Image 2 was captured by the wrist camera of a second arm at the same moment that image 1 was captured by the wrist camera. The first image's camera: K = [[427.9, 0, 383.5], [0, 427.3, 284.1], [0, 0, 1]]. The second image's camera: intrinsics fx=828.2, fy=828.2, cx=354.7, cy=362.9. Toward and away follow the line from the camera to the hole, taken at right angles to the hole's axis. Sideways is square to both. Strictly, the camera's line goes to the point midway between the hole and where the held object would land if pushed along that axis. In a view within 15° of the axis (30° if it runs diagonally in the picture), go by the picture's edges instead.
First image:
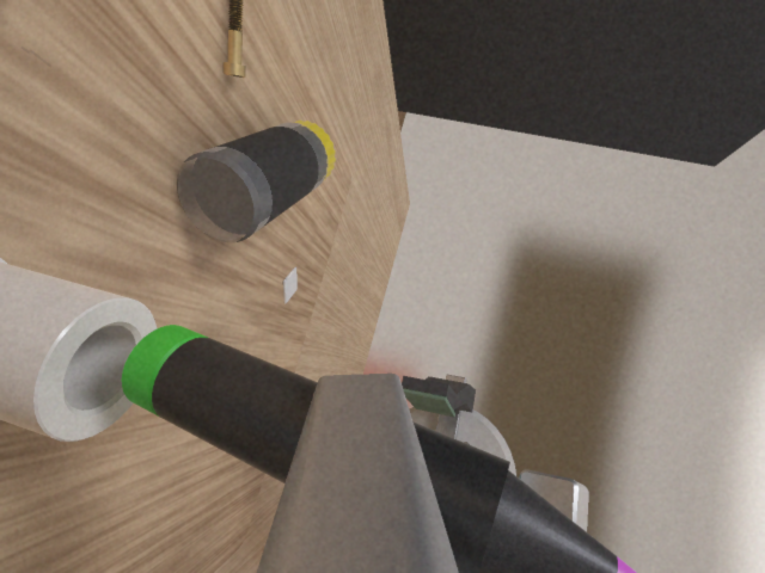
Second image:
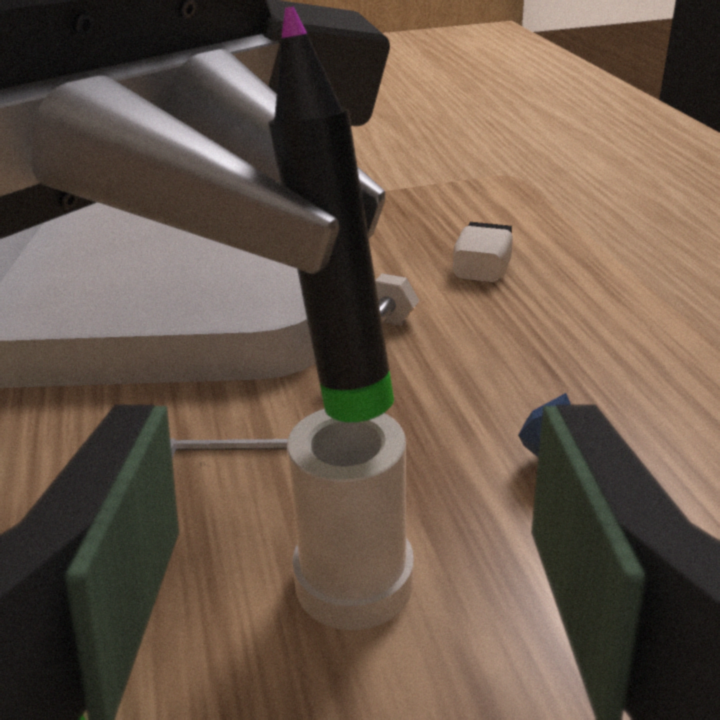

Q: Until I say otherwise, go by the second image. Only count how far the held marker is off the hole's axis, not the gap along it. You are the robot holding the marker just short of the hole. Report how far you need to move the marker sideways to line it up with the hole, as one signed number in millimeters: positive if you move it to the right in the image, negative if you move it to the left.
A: -3.9 mm
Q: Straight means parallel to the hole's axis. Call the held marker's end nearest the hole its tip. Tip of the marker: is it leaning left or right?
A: Right.
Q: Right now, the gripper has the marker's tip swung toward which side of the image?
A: Right
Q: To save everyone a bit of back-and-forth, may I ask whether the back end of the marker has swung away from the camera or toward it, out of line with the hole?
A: Away
